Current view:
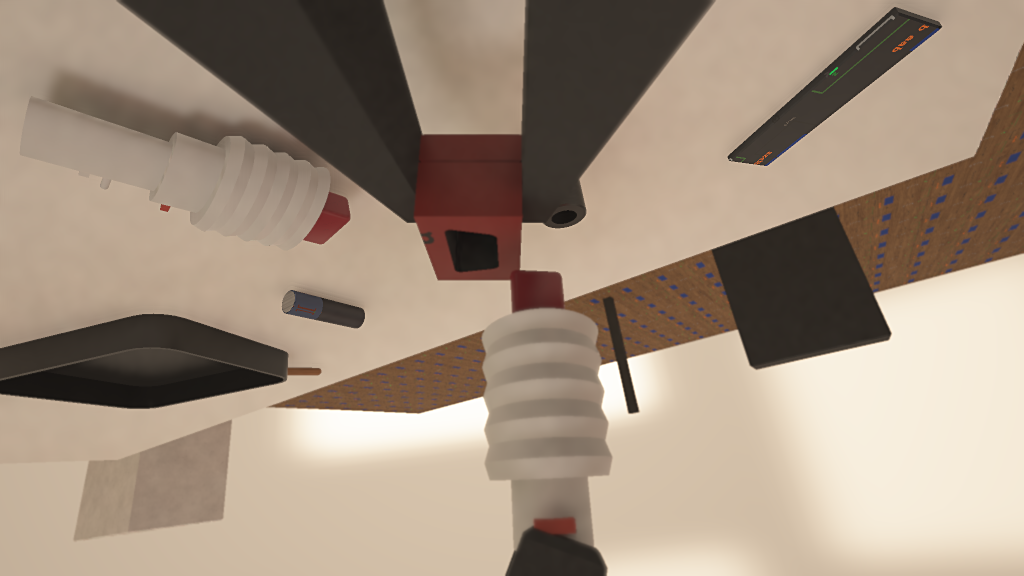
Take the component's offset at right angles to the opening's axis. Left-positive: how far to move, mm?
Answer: 16.2 mm

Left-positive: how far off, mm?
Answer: -16.2 mm

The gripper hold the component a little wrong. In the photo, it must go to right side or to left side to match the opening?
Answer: Left side

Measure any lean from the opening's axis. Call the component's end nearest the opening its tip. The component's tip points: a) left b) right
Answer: a

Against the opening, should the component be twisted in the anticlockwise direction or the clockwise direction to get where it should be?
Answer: clockwise

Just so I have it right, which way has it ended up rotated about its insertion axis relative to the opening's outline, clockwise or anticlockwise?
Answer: Anticlockwise

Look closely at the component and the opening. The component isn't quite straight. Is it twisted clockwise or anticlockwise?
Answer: anticlockwise
